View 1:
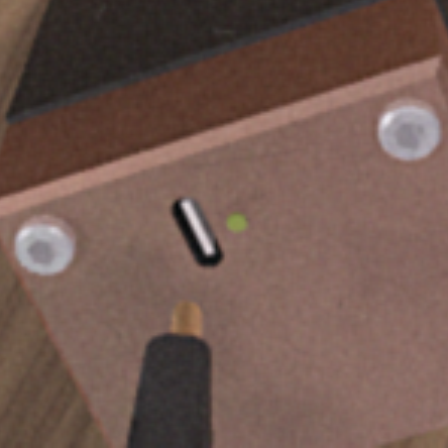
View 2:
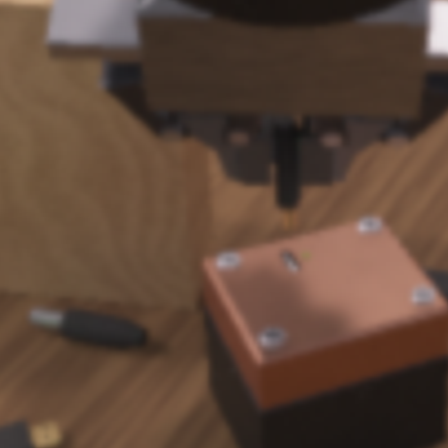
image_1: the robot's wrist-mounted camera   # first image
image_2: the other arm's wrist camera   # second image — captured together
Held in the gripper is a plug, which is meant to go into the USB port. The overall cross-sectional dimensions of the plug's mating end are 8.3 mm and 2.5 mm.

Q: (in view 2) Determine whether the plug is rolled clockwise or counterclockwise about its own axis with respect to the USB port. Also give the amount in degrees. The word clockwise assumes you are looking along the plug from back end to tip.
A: clockwise, 22.0 degrees
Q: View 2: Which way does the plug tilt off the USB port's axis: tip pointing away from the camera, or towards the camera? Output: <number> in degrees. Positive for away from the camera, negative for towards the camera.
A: -2.6
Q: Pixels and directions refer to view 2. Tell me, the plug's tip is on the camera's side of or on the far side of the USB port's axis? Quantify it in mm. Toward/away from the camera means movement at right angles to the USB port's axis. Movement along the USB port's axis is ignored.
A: camera's side, 1.0 mm
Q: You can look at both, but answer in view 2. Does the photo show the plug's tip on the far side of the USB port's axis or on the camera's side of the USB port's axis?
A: camera's side
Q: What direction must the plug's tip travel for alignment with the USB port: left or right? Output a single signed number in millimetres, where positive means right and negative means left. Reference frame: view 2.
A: -0.2
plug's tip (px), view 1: (188, 337)
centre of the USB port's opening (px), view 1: (197, 233)
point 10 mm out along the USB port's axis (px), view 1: (188, 303)
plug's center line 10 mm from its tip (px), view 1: (175, 420)
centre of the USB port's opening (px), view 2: (290, 260)
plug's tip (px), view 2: (289, 220)
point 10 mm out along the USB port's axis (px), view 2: (289, 229)
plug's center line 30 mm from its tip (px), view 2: (284, 115)
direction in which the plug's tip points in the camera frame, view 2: [0.00, 0.86, 0.50]
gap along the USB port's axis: 13.2 mm
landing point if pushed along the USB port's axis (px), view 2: (290, 262)
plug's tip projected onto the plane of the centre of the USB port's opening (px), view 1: (199, 240)
